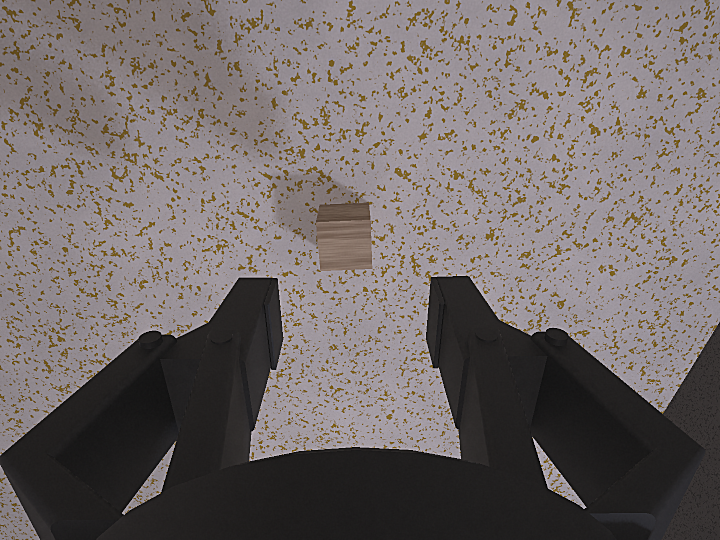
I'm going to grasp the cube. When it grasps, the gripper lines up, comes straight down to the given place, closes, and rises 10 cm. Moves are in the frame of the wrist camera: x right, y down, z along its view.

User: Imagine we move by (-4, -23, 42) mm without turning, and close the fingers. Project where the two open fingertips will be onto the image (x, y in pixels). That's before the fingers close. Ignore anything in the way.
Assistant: (289, 240) and (401, 240)

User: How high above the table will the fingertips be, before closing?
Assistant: 16 mm

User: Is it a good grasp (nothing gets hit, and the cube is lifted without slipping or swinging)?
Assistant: Yes
